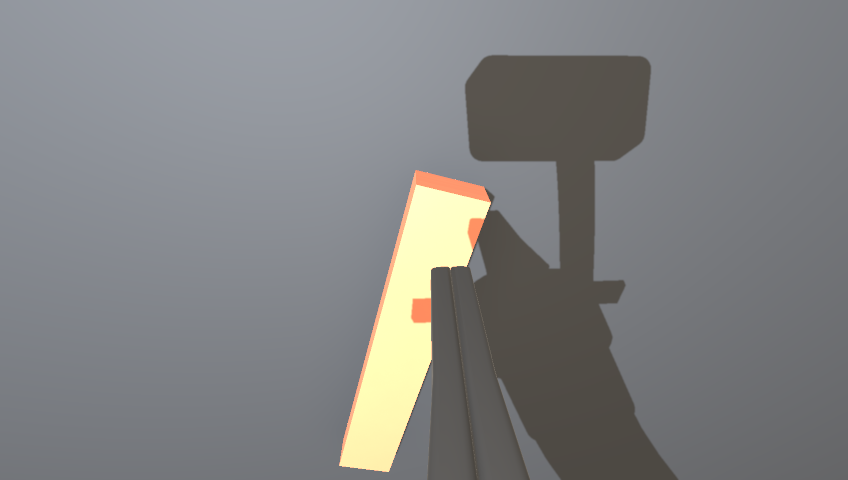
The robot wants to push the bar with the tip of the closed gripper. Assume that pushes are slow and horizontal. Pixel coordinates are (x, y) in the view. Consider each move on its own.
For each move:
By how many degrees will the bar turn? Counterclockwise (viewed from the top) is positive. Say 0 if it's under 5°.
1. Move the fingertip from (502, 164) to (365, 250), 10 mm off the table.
20
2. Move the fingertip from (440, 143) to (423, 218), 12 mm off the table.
0
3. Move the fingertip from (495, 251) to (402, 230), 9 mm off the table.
18
